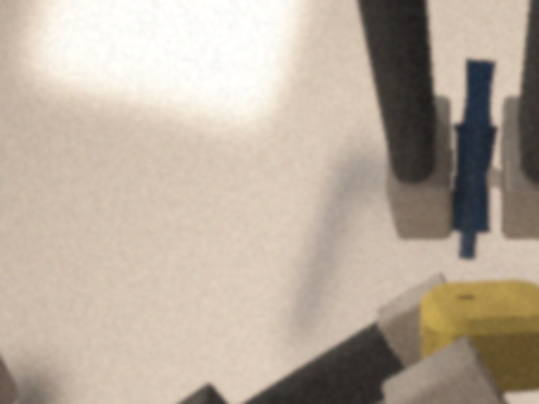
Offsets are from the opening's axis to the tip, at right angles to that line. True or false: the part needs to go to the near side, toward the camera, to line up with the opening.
True

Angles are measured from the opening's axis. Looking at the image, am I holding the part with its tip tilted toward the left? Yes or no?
Yes

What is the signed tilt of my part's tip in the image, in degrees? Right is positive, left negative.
-3°

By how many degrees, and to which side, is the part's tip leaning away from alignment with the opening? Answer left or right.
3 degrees, left

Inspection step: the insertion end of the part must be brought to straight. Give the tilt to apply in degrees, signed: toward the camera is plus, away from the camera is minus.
-7°

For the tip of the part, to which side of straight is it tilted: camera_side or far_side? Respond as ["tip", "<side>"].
["tip", "camera_side"]
